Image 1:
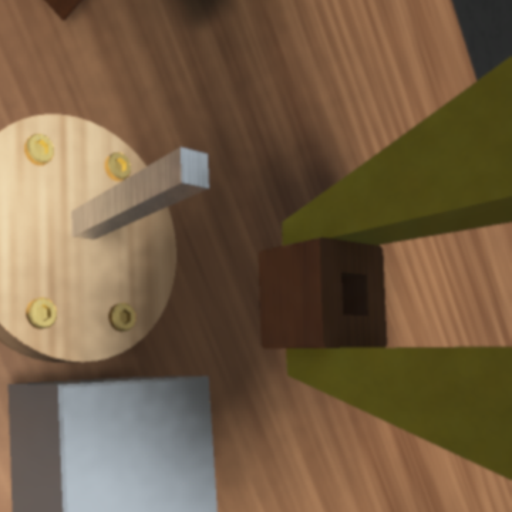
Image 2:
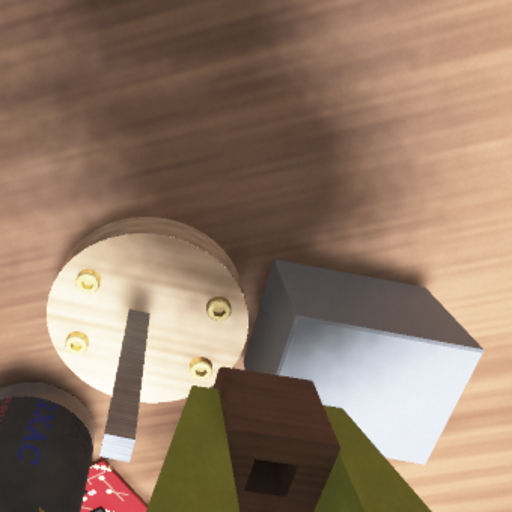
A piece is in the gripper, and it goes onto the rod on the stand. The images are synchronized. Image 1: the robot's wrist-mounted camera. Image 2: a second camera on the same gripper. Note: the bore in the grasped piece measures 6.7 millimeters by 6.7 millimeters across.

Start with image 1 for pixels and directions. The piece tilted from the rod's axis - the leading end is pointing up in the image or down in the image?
up
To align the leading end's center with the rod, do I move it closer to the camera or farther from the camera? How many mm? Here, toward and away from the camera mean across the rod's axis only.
11 mm closer
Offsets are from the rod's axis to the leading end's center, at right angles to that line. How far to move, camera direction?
11 mm toward the camera.
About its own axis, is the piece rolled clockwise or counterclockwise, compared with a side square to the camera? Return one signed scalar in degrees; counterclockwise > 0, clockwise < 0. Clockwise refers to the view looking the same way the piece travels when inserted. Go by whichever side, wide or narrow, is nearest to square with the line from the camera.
-6
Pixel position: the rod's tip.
(194,167)
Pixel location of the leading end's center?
(291,301)
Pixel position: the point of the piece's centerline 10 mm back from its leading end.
(345,295)
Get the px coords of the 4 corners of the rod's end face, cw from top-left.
(180,147), (207,154), (208,188), (181,182)
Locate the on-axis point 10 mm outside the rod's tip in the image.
(241,143)
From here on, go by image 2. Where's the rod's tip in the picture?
(117,448)
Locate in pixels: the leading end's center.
(254,409)
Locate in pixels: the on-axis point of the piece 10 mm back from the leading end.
(268,468)
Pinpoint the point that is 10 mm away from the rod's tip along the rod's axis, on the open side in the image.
(108,505)
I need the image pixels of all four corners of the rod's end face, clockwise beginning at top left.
(104,433), (135,440), (129,462), (99,456)
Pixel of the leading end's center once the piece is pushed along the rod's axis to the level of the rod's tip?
(252,396)
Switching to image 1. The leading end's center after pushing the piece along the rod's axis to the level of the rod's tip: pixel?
(278,303)
